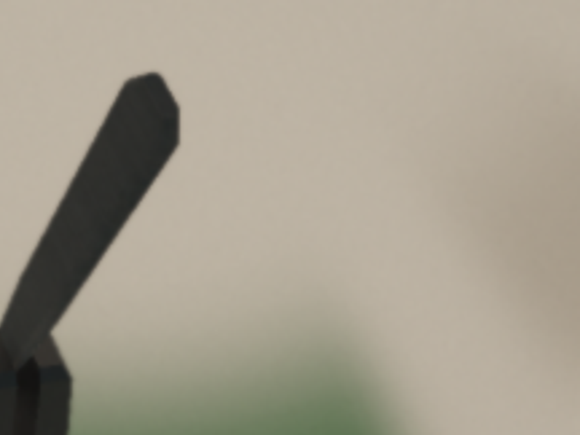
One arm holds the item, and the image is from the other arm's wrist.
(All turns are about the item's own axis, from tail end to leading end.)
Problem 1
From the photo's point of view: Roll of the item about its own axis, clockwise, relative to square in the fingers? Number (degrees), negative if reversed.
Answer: -14
